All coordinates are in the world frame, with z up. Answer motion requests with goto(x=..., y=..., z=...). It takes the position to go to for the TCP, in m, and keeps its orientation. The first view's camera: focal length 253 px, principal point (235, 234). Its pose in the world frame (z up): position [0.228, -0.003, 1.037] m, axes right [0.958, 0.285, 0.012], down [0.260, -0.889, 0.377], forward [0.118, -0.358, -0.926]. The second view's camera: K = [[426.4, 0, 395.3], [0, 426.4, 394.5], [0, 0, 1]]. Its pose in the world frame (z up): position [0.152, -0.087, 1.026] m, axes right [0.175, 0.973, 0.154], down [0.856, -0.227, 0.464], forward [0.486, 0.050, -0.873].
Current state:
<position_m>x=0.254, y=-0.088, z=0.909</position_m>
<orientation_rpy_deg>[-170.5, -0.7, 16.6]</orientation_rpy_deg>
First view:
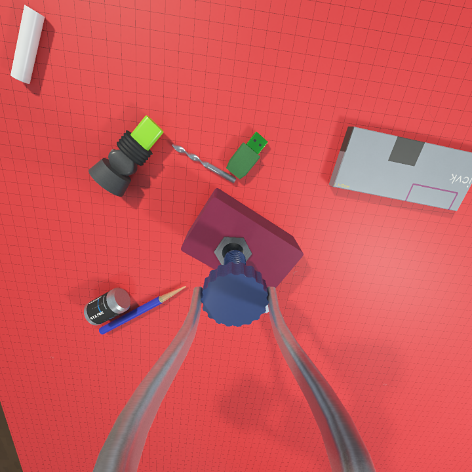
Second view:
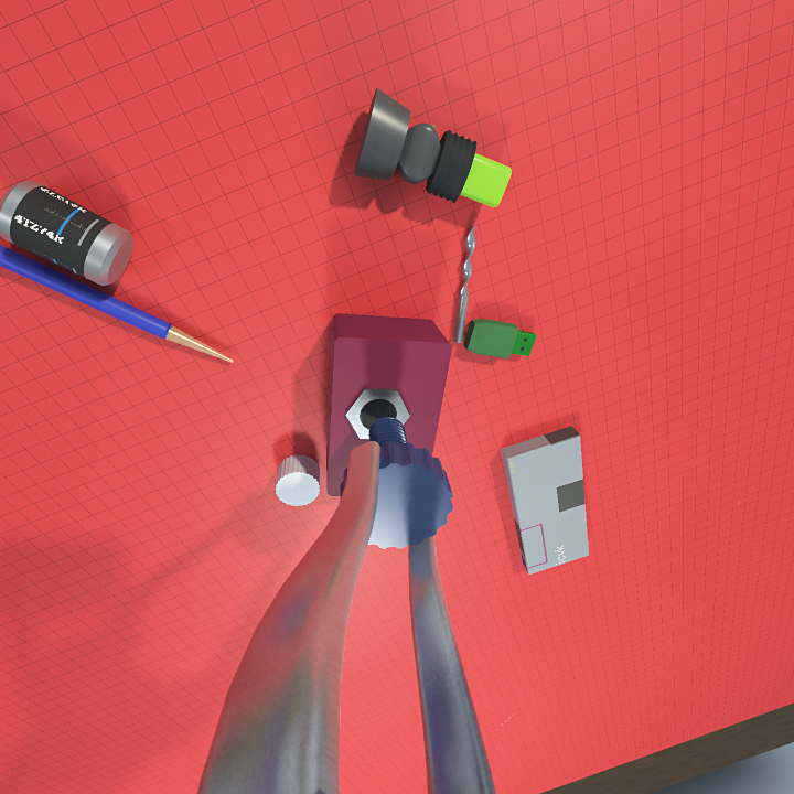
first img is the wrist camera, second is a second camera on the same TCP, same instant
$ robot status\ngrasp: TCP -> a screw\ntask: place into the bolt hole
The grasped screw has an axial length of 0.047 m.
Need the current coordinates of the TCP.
x=0.254, y=-0.088, z=0.909
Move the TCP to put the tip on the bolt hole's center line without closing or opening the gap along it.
goto(x=0.253, y=-0.090, z=0.909)
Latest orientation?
[-170.5, -0.7, 16.6]
